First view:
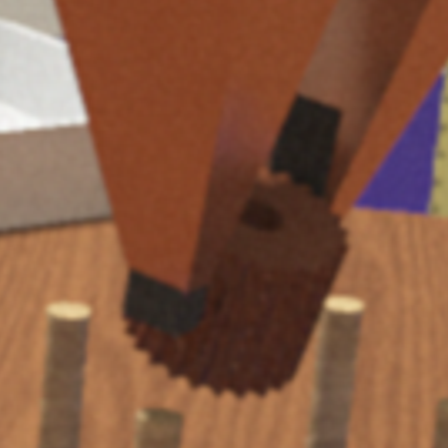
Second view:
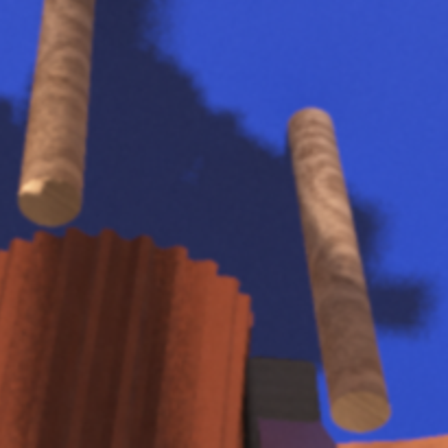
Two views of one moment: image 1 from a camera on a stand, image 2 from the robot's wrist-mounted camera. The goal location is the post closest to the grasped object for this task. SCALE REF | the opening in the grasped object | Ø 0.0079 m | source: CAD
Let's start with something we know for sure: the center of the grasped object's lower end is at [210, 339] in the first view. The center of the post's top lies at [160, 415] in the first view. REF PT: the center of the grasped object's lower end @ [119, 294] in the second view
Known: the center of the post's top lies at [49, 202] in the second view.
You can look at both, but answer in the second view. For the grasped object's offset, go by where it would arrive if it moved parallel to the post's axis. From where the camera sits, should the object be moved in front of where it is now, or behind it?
in front

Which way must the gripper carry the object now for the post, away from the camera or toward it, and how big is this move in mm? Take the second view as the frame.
Toward the camera, 2 mm.

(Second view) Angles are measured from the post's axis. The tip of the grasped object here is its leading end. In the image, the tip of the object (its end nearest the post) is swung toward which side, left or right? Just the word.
right

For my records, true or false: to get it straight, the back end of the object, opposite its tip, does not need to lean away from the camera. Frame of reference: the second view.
True

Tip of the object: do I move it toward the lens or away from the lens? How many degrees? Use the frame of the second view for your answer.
Away from the lens, 20°

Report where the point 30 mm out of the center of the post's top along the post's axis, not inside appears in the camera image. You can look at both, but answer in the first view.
[177, 221]

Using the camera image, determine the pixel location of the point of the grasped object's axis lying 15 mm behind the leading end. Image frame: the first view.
[241, 259]

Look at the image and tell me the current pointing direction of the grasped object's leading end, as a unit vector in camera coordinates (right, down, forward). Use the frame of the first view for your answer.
[-0.25, 0.79, 0.56]

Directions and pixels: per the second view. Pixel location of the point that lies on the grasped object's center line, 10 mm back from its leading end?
[105, 387]

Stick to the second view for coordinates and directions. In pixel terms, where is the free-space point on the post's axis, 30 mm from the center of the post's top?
[28, 425]

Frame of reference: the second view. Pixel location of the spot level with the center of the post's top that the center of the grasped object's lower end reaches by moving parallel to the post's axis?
[121, 224]

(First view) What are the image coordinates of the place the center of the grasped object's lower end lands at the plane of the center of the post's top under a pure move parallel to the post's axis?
[204, 406]

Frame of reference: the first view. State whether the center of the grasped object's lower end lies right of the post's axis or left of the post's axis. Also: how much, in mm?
6 mm right

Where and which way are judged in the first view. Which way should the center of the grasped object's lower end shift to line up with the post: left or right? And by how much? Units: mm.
6 mm left
